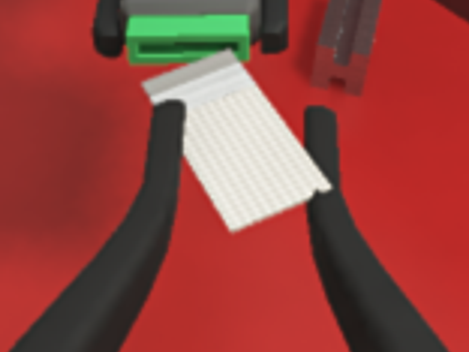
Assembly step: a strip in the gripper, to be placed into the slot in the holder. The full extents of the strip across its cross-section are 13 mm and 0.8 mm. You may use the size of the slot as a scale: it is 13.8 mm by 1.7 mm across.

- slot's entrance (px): [187, 49]
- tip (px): [186, 68]
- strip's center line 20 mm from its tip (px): [237, 143]
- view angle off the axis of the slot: 33°
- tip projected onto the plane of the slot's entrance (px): [188, 47]

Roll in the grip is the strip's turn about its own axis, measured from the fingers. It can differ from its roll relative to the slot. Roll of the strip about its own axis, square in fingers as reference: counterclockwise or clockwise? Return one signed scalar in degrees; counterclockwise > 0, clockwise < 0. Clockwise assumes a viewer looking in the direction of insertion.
15

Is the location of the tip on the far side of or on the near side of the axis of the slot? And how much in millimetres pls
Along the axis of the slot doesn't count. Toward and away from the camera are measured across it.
0 mm

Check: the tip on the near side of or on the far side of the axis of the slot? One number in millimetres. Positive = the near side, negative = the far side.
0

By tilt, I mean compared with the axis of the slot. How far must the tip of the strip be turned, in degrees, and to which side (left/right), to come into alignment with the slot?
21 degrees, right

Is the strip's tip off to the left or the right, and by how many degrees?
The left, 21°

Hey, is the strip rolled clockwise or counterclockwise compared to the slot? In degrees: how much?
10° counterclockwise

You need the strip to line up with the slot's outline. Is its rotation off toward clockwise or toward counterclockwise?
It's off toward counterclockwise.

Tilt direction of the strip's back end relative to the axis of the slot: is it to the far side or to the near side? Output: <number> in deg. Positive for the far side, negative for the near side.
-6

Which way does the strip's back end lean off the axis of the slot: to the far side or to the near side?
near side
